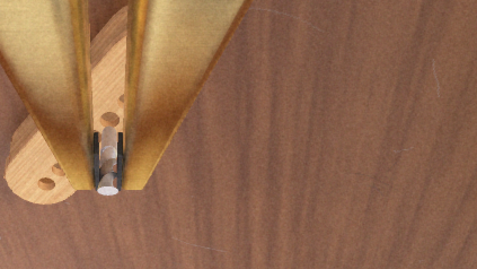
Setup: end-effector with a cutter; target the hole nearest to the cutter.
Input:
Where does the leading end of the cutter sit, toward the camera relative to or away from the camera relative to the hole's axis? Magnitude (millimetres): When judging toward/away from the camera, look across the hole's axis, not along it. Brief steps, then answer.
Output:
Leading end at (109, 133), hole at (109, 120)
Gap along the axis ≈ 4.6 mm
Pushed straight in, it lands at (109, 125)
Its miss has a component of 5.4 px away from the camera
Scale that way ≈ 2.19 px/mm
Offset = 5.4 / 2.19 = 2.5 mm
=> Away, 2.5 mm

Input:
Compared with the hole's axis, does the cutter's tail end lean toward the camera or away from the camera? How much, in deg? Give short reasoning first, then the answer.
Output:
If it were straight, the cutter would be seen about 38° from end-on
It's seen about 13° from end-on
Its tail end leans 38 - 13 = 25° toward the camera, so its leading end points away from the camera
=> Toward, 25°
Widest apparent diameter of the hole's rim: 20 px
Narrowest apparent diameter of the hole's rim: 16 px
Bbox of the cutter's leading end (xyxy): [103, 127, 115, 139]
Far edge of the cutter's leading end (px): (109, 139)
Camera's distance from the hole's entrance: 21.5 cm
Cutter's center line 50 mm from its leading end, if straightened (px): (109, 236)
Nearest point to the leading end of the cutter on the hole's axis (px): (109, 127)
